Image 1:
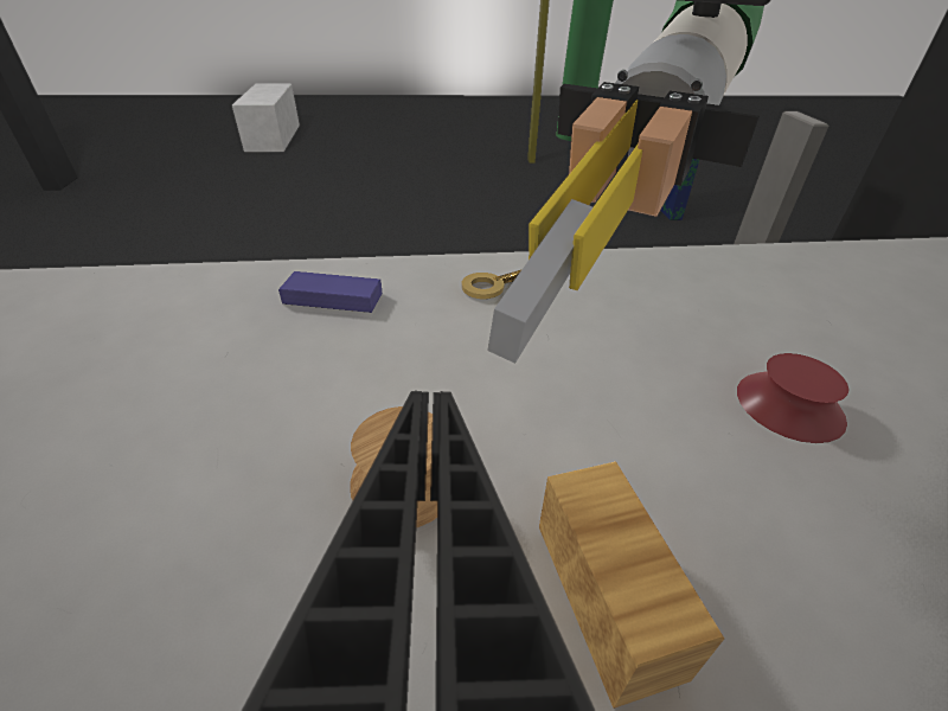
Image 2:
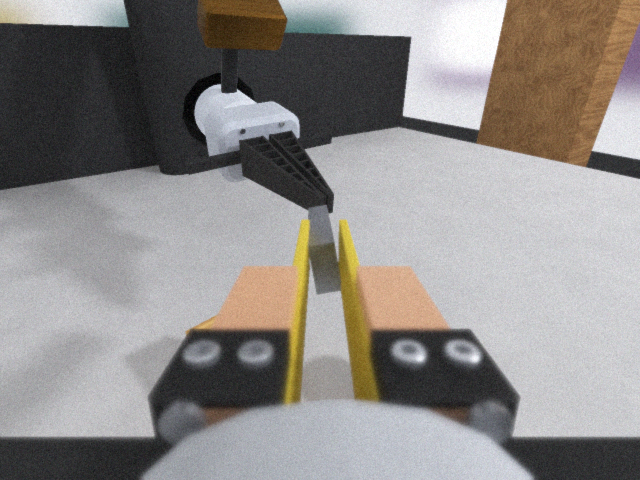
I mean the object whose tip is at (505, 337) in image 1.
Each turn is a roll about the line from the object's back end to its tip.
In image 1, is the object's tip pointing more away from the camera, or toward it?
toward
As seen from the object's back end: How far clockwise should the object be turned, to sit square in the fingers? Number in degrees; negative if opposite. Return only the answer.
10
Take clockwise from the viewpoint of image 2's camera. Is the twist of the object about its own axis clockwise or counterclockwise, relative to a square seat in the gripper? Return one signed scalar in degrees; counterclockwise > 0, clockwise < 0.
10
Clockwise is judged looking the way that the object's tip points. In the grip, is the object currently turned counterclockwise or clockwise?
counterclockwise
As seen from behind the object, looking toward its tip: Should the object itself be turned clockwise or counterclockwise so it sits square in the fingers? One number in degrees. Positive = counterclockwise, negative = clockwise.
-10
